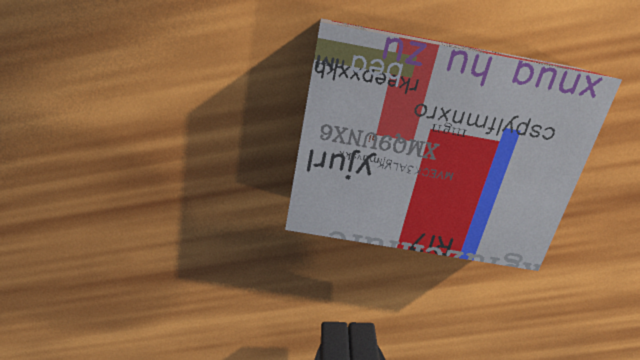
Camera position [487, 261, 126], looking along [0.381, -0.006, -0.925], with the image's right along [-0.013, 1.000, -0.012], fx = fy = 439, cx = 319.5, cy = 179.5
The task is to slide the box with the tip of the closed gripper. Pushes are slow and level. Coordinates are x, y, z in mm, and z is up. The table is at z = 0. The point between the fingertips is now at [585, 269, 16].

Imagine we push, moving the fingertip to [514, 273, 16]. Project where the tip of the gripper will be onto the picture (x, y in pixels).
[371, 112]

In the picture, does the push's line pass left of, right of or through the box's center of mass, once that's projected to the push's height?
Left of it

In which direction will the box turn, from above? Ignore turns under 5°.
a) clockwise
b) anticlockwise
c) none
a

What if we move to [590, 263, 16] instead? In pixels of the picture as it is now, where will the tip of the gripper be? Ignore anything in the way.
[326, 345]

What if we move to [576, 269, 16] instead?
[348, 309]

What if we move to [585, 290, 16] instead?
[413, 333]
